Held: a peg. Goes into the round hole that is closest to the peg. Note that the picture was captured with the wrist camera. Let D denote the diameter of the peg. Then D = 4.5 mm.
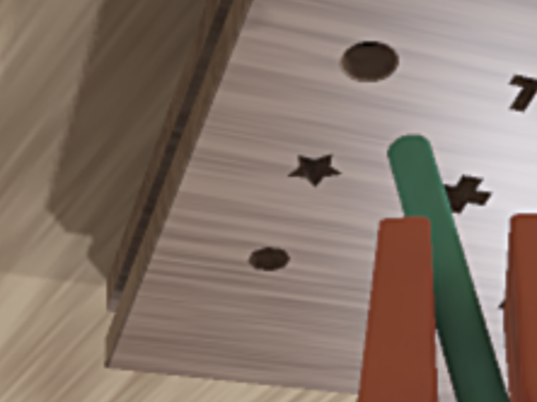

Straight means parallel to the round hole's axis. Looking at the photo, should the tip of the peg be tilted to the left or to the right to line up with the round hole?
To the right.
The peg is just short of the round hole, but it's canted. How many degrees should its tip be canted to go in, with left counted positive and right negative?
-7°
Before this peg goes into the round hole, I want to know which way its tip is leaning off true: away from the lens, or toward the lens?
Away from the lens
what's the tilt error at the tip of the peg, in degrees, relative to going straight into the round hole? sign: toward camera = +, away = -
-5°
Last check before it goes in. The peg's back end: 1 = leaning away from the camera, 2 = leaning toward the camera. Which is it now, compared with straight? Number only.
2
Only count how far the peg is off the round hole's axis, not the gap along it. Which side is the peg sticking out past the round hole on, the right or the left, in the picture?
right
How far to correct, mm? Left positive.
3 mm
